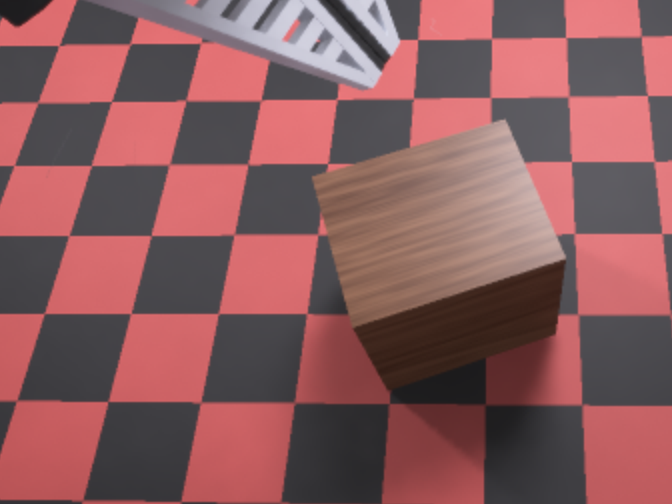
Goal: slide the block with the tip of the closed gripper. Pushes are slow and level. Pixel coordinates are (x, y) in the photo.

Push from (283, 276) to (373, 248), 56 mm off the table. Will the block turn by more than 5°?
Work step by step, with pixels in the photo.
In the photo, it goes mostly right.
The center of mass is at (443, 261). Projected to the push's height, it's at (436, 228).
The push's line passes through the center of mass.
Pushing right, through the center of mass, slides it with almost no turn.
Answer: No
